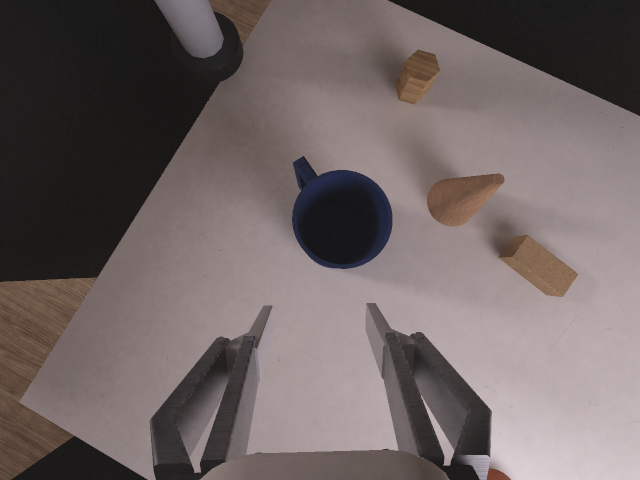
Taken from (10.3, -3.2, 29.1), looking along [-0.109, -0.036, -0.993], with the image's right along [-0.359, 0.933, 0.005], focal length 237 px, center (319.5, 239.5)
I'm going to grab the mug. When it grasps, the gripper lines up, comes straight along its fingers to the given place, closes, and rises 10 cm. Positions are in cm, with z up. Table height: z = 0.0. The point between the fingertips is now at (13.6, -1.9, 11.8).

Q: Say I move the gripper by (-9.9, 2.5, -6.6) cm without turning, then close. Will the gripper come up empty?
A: No.

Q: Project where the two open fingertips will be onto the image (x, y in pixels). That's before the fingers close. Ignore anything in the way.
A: (344, 220) and (408, 219)
